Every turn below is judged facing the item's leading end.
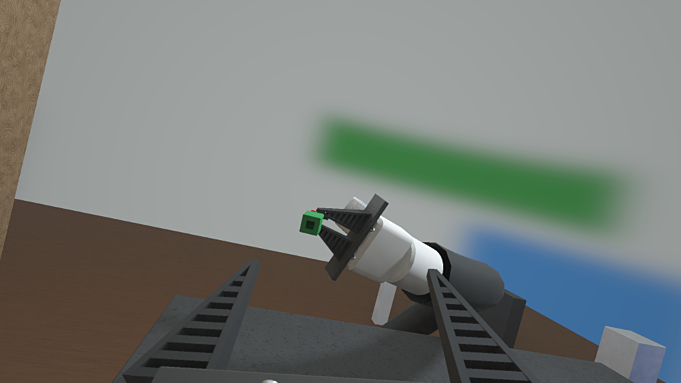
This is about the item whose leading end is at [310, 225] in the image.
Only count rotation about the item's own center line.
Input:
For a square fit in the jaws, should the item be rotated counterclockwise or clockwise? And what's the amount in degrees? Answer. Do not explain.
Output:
21° clockwise
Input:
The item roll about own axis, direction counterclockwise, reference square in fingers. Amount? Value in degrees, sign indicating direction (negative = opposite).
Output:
21
